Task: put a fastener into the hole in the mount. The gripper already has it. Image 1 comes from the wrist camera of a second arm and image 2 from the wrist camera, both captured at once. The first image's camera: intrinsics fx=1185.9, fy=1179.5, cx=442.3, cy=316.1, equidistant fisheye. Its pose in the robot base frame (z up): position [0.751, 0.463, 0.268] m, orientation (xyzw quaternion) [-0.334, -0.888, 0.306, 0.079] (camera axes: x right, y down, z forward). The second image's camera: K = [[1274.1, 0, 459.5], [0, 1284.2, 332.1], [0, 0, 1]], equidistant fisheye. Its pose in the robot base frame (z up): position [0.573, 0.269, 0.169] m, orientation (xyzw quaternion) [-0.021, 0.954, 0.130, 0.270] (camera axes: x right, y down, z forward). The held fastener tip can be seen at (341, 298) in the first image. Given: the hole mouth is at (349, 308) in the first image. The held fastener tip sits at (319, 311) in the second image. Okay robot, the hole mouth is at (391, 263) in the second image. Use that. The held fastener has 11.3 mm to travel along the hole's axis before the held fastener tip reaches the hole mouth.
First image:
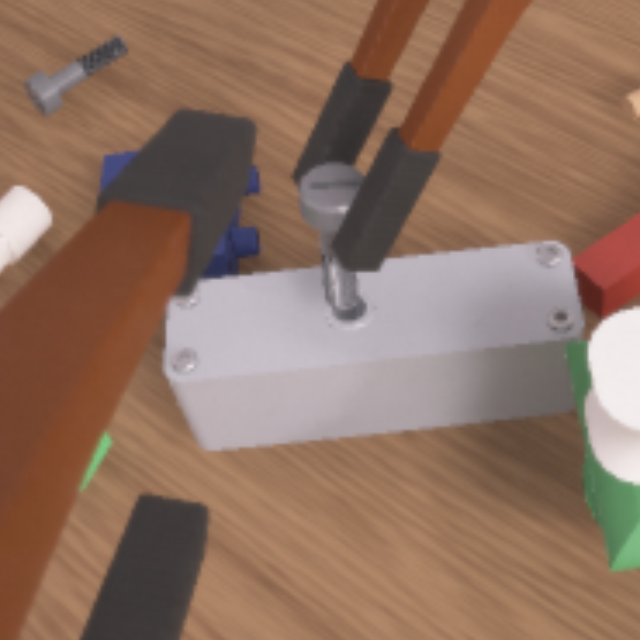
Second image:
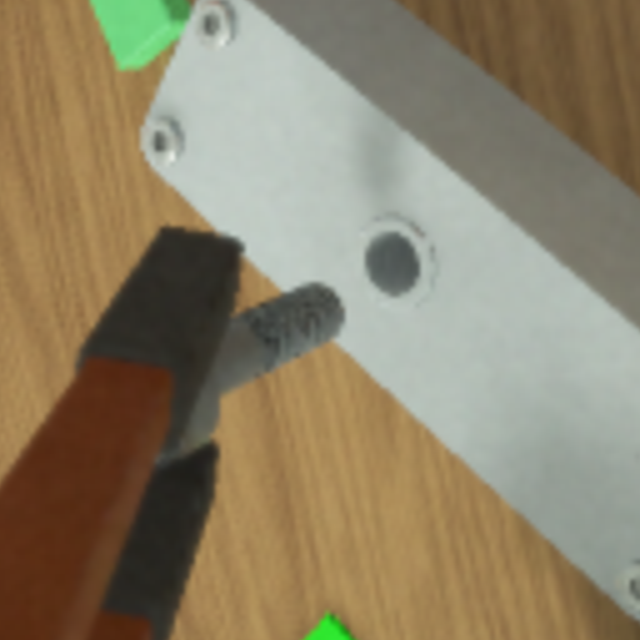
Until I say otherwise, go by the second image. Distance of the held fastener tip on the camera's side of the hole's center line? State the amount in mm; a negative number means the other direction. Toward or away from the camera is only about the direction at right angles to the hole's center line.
-4.8

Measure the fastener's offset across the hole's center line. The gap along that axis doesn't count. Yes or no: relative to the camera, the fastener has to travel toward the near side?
Yes

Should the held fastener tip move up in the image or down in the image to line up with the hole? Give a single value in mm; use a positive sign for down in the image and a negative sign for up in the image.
-2.6

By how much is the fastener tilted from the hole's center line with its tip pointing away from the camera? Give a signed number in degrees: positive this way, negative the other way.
4

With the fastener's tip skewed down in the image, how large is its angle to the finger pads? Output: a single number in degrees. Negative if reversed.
0
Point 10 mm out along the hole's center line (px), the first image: (343, 283)
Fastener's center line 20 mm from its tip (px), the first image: (337, 241)
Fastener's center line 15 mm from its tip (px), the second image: (251, 343)
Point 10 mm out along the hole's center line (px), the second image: (346, 279)
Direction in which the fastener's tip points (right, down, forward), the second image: [0.44, -0.26, 0.86]
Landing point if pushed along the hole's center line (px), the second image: (371, 292)
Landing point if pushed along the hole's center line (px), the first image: (347, 325)

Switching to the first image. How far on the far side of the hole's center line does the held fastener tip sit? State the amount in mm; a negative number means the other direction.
-5.3
